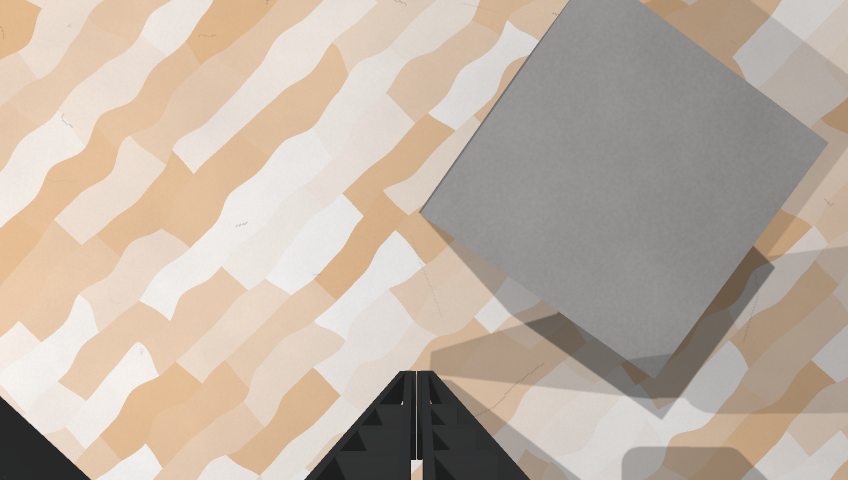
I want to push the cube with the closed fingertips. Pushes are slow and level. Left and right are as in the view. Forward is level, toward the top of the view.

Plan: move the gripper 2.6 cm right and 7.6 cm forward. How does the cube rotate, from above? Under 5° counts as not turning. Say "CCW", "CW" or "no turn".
CW
